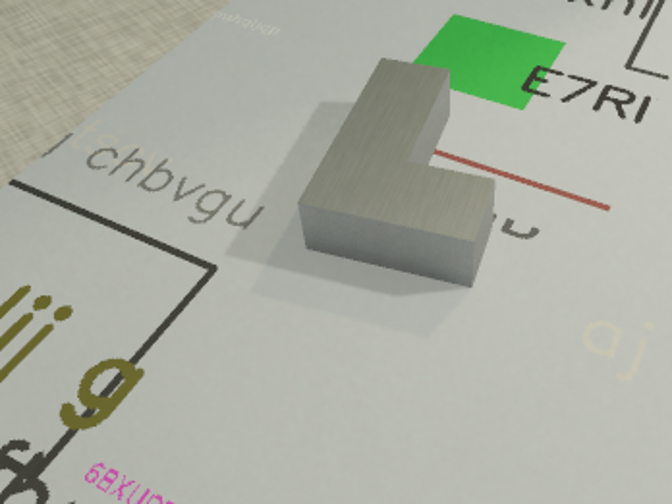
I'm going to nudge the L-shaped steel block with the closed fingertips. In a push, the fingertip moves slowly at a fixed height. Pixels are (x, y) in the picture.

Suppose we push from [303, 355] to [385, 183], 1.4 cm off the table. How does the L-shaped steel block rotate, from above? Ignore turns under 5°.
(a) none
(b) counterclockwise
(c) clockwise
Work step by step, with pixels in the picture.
In the picture, it goes mostly up.
The center of mass is at [396, 171]. Projected to the push's height, it's at [396, 166].
The push's line passes through the center of mass.
Pushing up, through the center of mass, slides it with almost no turn.
Answer: a
